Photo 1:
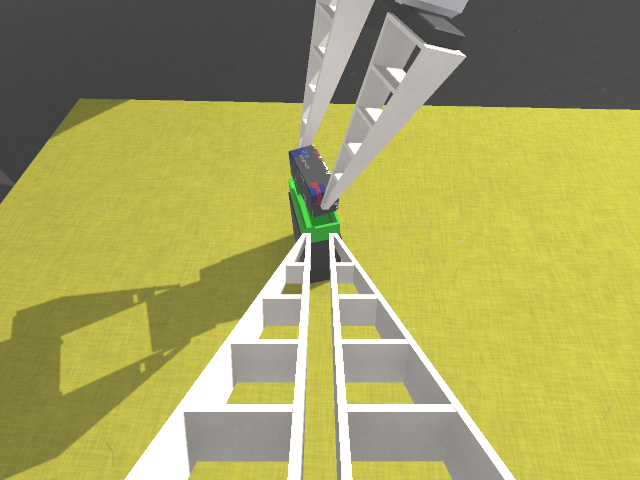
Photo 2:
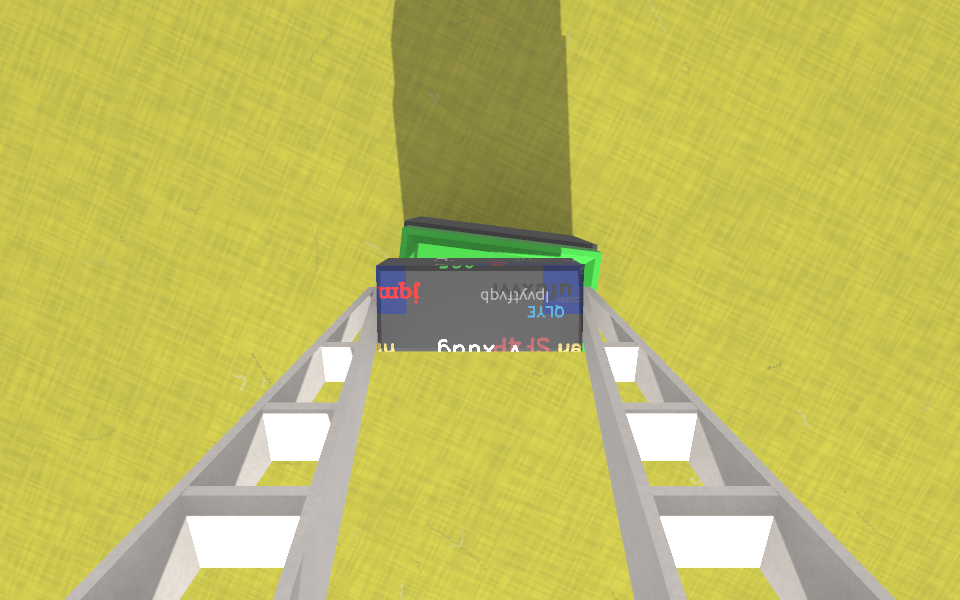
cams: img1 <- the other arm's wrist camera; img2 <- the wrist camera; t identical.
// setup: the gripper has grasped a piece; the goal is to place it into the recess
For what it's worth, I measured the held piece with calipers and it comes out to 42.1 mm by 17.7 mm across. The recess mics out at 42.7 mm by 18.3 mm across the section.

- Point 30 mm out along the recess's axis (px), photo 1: [310, 167]
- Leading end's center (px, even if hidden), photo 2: [480, 295]
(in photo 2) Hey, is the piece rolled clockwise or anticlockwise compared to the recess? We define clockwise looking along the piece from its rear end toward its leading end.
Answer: Anticlockwise
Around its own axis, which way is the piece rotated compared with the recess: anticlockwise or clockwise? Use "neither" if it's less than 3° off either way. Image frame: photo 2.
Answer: Anticlockwise
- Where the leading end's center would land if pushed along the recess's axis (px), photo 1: [314, 204]
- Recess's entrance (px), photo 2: [495, 290]
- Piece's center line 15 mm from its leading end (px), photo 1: [312, 175]
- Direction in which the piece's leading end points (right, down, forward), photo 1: [0.03, 0.59, 0.81]
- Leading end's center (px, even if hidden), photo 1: [313, 192]
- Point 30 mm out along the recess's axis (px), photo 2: [499, 308]
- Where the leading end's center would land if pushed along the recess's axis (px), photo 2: [480, 289]
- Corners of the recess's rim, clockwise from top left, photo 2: [414, 243], [586, 264], [575, 337], [406, 315]
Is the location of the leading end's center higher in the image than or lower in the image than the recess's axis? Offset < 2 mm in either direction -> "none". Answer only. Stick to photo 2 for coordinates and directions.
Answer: none
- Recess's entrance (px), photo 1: [312, 200]
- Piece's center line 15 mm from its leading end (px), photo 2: [479, 304]
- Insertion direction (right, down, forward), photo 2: [0.00, -0.14, 0.99]
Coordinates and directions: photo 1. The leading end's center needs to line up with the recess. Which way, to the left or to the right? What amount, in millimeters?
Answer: 1 mm left
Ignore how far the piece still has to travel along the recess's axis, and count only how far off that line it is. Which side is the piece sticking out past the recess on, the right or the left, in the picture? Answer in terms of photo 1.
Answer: right
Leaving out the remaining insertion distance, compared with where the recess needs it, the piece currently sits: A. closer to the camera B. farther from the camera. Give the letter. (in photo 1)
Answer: A
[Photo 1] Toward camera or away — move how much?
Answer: 4 mm away from the camera.
